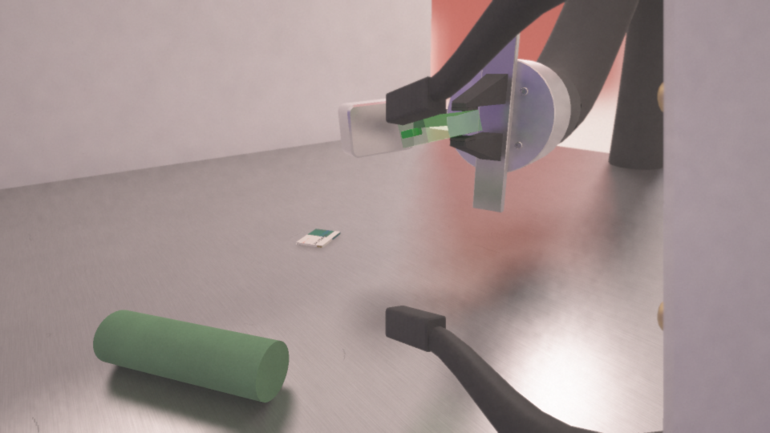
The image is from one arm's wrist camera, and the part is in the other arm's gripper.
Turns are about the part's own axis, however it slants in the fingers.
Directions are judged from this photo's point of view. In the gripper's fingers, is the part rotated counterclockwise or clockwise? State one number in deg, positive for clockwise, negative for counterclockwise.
-16
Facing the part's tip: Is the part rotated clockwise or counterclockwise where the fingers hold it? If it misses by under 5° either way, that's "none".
Counterclockwise
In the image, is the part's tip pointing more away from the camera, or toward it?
Toward
